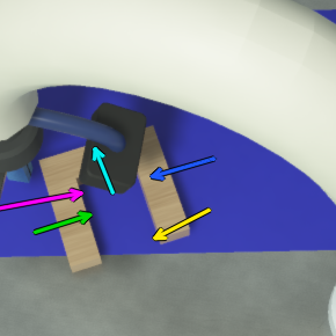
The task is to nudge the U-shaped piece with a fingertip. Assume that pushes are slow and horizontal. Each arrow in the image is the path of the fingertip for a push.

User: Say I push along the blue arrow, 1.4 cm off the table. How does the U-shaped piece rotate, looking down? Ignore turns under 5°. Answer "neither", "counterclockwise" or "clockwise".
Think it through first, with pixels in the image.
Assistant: The push goes from [213, 158] to [152, 176].
In the image, it goes mostly left.
The center of mass is at [111, 189].
The push's line passes through the center of mass.
Pushing left, through the center of mass, slides it with almost no turn.
Answer: neither
